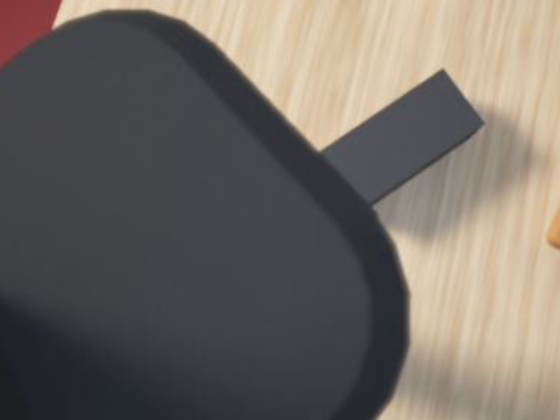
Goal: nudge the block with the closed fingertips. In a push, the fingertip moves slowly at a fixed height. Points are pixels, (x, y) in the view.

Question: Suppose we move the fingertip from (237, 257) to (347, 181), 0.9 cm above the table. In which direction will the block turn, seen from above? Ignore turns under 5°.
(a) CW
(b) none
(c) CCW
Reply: b
